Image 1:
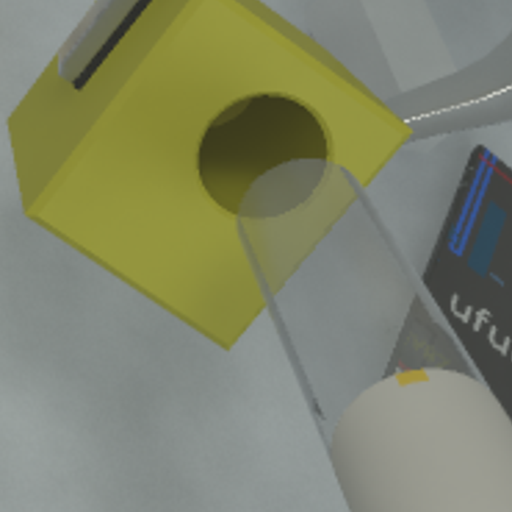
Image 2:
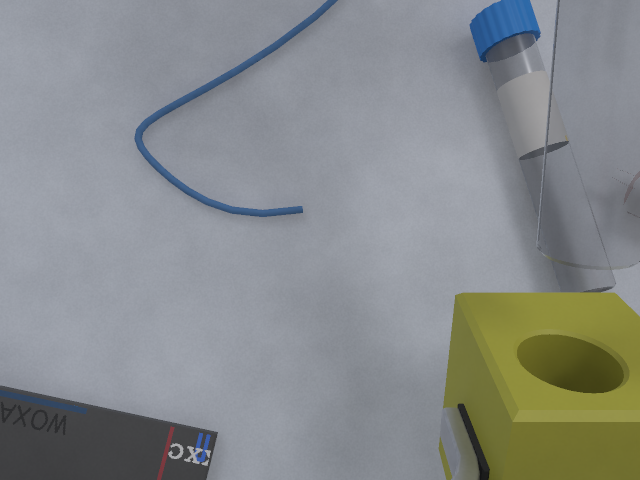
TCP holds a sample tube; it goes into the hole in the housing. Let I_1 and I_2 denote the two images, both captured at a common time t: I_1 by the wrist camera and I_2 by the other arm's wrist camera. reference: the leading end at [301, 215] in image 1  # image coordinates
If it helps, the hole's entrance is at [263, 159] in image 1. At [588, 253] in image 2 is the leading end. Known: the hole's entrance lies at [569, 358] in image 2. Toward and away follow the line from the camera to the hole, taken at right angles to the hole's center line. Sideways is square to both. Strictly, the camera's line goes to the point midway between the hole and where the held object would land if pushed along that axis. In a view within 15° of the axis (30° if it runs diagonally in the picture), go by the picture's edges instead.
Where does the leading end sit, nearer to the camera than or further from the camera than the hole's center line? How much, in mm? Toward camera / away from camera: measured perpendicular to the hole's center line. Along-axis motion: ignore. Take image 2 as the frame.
0.1 mm further
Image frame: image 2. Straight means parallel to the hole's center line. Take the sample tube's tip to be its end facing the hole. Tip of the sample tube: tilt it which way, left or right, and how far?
5° to the left
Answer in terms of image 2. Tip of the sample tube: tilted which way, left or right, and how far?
5° to the right
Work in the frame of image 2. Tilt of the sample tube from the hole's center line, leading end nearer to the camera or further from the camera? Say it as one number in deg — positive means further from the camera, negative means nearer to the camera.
-3
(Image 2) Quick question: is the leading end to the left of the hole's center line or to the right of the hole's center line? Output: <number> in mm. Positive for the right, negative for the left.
-0.6
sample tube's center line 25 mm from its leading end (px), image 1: [347, 305]
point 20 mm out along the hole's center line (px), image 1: [295, 204]
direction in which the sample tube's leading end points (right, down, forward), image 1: [0.01, -0.41, 0.91]
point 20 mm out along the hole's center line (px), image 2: [588, 269]
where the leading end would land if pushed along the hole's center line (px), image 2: [566, 357]
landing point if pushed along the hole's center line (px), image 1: [264, 162]
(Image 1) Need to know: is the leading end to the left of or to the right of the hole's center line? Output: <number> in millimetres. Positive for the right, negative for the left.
0.1
